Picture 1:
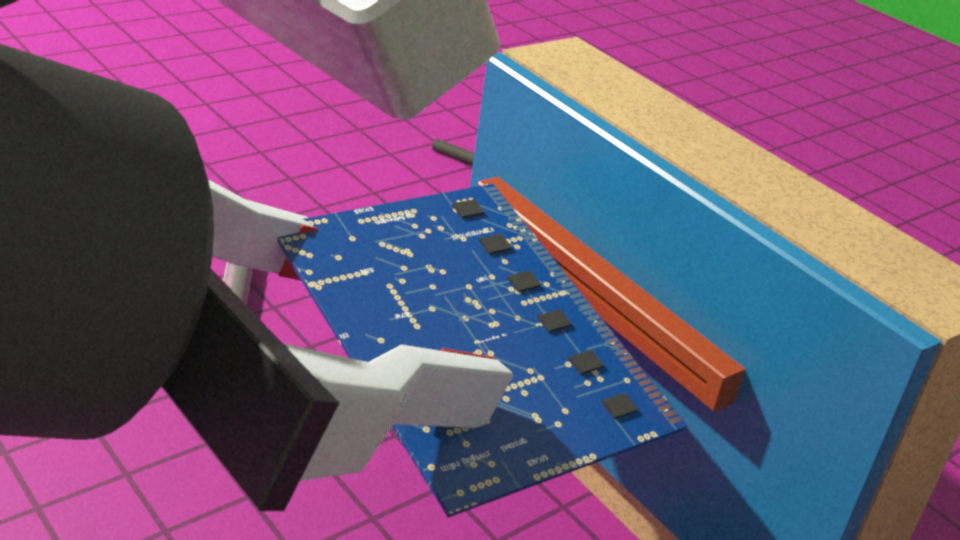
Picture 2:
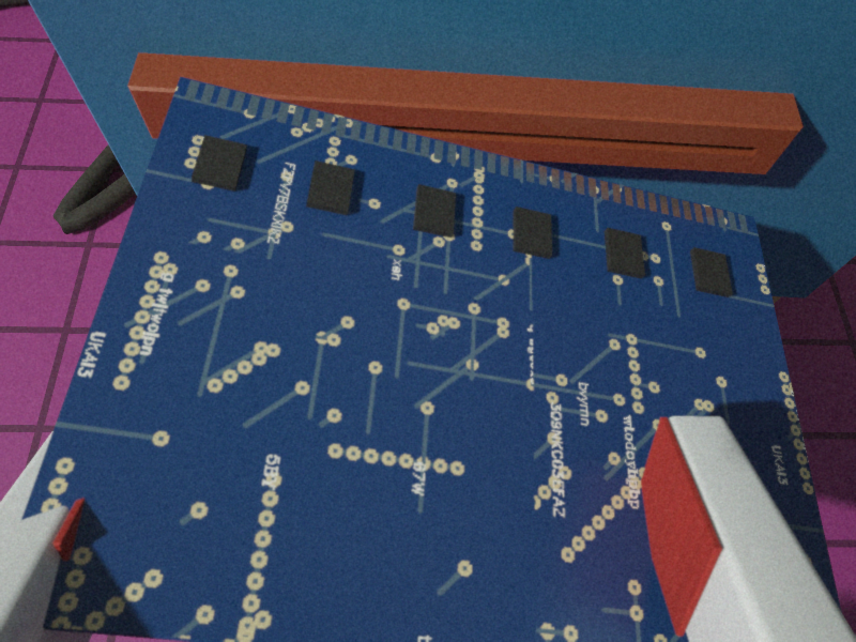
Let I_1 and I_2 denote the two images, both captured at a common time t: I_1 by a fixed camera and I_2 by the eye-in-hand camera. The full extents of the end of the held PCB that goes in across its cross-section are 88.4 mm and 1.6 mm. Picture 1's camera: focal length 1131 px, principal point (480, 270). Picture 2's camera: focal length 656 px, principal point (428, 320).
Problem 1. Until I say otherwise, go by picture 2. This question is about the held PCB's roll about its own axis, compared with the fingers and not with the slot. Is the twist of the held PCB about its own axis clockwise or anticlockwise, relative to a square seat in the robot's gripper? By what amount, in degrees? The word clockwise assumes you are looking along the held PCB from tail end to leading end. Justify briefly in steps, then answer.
Across its leading end, its midline runs from (197, 84) to (739, 216)
Square in the fingers, that would run from (209, 139) to (778, 172)
So it's rolled about 14° clockwise
=> Clockwise, 14°

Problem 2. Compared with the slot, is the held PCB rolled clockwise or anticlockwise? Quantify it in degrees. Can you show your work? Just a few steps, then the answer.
Across its leading end, its midline runs from (197, 84) to (739, 216)
Matched to the slot, that would run from (206, 131) to (772, 180)
So it's rolled about 12° clockwise
=> Clockwise, 12°

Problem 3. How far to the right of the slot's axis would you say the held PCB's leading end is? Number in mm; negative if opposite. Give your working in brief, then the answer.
Leading end at (491, 155), slot at (466, 134)
Gap along the axis ≈ 4.0 mm
Pushed straight in, it lands at (491, 135)
Its miss has a component of 24.1 px to the right
Scale that way ≈ 6.66 px/mm
Offset = 24.1 / 6.66 = 3.6 mm
=> 3.6

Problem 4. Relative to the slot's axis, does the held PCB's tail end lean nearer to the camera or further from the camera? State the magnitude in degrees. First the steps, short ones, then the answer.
Leading end at (491, 155)
50 mm back along its center line: (483, 494)
If it were straight, that would be at (496, 499)
The difference has a component of 4.0 px nearer to the camera
At about 1.9 px/mm, that's 4.0 / 1.9 = 2.1 mm
Its tail end leans asin(2.1 / 50) = 2° that way, so its leading end points further from the camera
=> Nearer, 2°
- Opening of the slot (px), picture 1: (584, 286)
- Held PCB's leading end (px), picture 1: (581, 296)
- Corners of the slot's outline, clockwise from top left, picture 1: (488, 204), (701, 377), (699, 383), (487, 210)
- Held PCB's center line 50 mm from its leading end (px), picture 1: (414, 341)
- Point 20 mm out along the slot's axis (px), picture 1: (523, 306)
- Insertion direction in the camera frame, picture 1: [0.80, -0.24, 0.54]
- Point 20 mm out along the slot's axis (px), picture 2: (466, 246)
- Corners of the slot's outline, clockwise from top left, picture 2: (180, 112), (747, 147), (741, 155), (183, 122)
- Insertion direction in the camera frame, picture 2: [0.03, -0.89, 0.45]
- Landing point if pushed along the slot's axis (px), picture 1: (593, 292)
